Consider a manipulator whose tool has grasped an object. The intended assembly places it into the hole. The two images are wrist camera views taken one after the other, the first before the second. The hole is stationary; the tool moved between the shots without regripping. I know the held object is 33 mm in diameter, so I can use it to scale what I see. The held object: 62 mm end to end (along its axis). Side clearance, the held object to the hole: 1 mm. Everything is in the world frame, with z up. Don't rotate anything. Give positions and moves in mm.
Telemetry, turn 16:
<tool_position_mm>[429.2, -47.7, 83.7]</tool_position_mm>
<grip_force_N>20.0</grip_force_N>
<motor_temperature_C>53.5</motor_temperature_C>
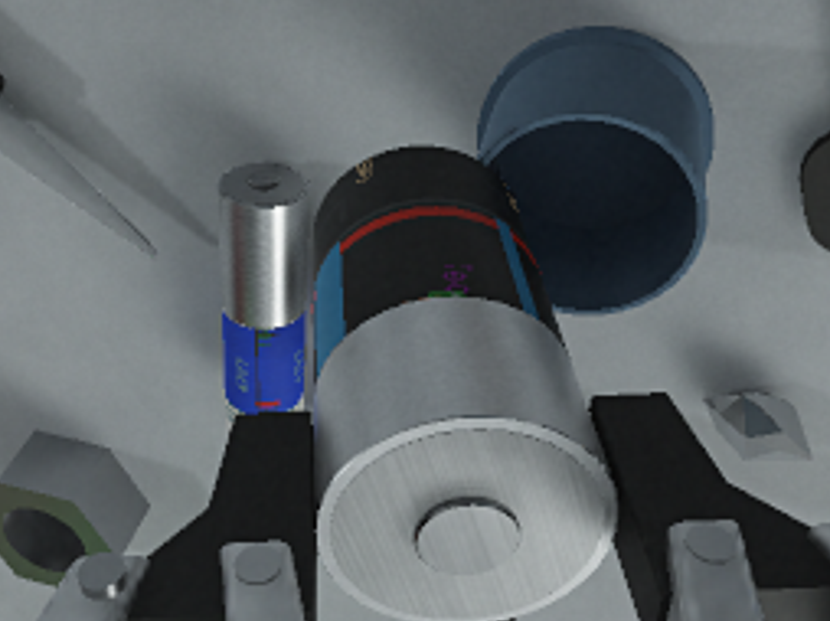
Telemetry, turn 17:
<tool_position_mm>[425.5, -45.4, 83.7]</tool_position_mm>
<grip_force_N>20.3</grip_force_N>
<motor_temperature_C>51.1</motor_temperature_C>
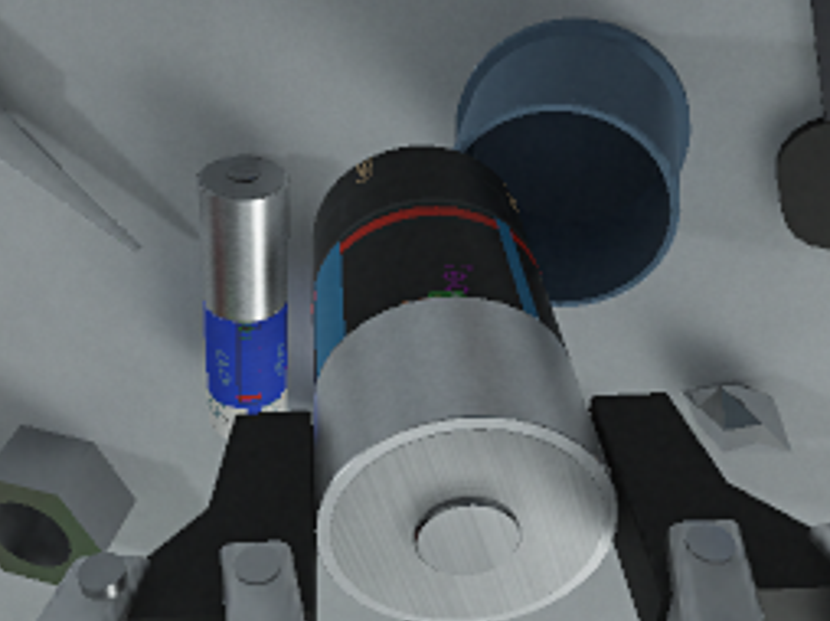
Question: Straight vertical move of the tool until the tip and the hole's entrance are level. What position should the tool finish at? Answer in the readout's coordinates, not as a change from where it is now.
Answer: [425.5, -45.4, 75.1]

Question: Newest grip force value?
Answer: 20.3 N

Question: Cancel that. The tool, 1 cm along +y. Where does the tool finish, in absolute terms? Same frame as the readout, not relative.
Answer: [425.5, -35.4, 83.7]
